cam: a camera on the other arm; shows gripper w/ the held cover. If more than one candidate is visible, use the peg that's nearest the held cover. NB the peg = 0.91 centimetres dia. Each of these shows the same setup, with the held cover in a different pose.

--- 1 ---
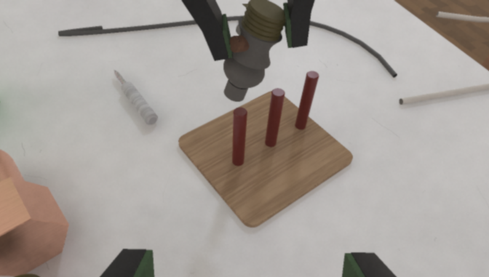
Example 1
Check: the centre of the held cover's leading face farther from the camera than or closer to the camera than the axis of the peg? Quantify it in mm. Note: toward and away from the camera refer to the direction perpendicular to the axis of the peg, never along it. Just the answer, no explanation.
farther, 2 mm
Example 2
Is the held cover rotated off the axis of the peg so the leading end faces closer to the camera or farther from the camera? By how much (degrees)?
closer, 5 degrees
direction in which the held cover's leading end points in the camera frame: [-0.32, 0.62, 0.72]

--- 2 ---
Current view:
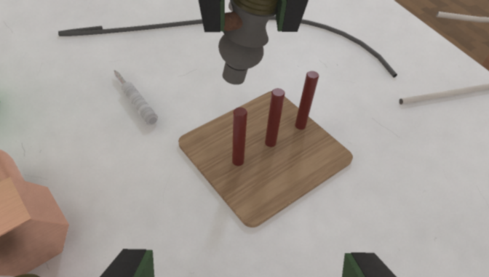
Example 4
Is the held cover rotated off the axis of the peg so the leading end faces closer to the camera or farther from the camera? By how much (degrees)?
closer, 3 degrees
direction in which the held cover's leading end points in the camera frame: [-0.23, 0.61, 0.76]
